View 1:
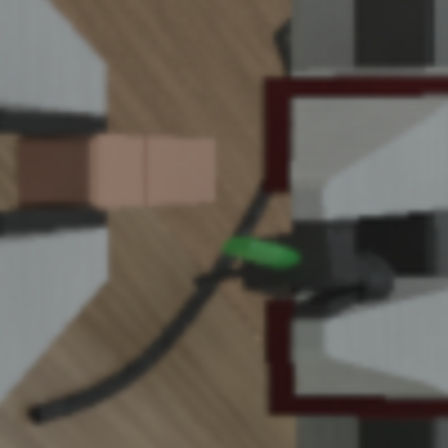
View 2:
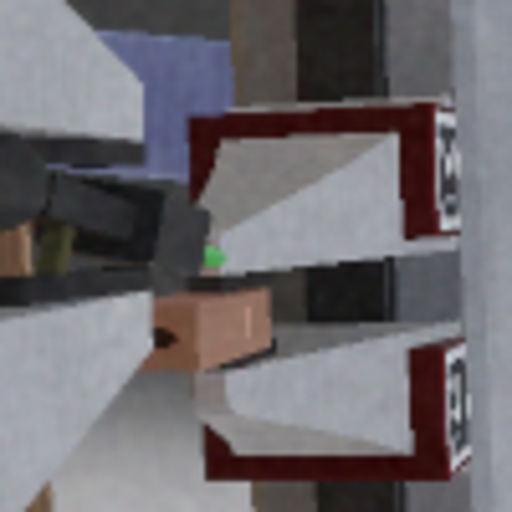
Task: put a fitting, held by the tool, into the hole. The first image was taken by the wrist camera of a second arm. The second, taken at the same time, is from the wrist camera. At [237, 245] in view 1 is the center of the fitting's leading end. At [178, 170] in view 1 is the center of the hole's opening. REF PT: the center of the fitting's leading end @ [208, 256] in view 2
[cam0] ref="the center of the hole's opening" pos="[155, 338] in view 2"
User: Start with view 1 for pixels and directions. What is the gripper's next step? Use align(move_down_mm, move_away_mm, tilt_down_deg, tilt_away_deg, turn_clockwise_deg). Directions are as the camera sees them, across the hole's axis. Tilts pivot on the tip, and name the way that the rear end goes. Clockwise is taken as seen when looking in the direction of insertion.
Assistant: align(-7.6, 5.3, -9, -2, -11)

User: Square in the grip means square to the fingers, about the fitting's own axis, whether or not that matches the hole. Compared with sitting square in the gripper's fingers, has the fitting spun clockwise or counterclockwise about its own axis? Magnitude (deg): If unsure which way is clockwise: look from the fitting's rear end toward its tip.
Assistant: Can't tell exactly from this view: probably between 30.0 degrees clockwise and 2.0 degrees counterclockwise. A closer look or another angle would help.

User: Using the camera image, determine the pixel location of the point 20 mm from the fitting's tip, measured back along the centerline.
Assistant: [302, 264]

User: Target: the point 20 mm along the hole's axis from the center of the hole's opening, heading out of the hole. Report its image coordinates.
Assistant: [255, 170]

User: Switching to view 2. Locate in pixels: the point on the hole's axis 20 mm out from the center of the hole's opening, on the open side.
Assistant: [68, 361]

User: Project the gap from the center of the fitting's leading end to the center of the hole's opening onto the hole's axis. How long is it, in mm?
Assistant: 1.0 mm

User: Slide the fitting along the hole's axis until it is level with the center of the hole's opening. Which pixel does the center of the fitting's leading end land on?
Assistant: [212, 256]

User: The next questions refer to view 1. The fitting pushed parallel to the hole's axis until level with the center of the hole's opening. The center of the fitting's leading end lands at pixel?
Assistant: [233, 245]

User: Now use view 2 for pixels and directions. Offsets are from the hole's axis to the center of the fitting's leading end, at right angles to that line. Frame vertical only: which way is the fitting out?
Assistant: Toward the top

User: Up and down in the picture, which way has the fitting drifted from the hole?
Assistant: Up

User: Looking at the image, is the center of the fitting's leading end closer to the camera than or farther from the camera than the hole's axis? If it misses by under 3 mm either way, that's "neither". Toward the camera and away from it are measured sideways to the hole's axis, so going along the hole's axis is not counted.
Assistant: Closer
